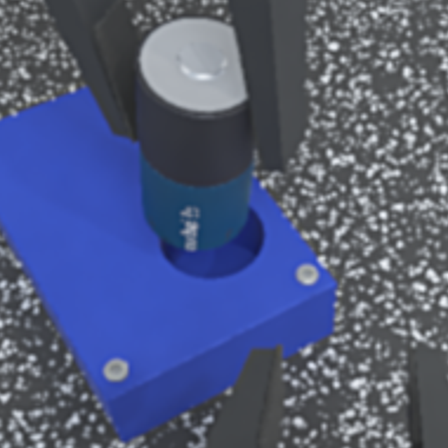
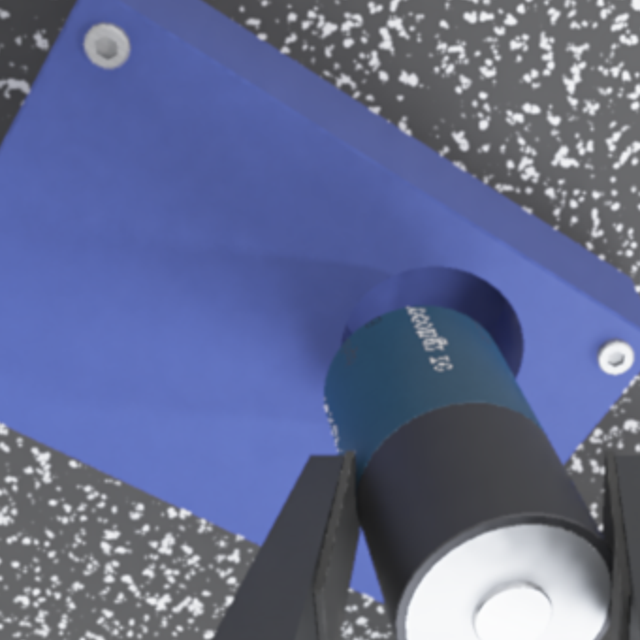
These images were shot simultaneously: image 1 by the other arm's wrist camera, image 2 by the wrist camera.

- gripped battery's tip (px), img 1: x=195, y=206
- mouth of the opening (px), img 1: x=212, y=235
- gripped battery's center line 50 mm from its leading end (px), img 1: x=201, y=63
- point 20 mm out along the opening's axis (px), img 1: x=205, y=184
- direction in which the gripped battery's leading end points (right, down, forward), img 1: [-0.19, 0.41, 0.89]
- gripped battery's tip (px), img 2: x=414, y=387
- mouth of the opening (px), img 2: x=433, y=351
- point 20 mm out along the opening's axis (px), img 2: x=444, y=419
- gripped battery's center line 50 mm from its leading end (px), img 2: x=510, y=611
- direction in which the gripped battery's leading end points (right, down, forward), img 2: [-0.26, -0.54, 0.80]
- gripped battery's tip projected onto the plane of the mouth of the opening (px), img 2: x=409, y=353
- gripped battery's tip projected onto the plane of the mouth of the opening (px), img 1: x=199, y=231
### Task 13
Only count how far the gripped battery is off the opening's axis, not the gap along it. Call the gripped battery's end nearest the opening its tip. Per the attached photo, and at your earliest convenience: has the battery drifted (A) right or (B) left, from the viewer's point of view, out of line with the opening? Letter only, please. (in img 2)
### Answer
B
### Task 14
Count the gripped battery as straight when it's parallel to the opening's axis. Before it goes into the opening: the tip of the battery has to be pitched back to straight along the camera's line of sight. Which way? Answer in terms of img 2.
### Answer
Away from the lens
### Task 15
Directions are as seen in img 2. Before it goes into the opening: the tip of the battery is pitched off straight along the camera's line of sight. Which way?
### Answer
Toward the lens
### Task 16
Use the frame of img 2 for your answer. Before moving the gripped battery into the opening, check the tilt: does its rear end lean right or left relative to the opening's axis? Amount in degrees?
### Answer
right, 8 degrees
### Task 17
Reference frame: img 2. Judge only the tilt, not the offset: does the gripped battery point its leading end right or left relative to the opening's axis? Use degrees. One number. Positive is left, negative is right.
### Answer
8
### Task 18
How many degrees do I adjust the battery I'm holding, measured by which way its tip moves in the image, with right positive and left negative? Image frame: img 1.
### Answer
6°
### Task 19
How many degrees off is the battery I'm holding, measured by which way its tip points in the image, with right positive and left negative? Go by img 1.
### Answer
-6°
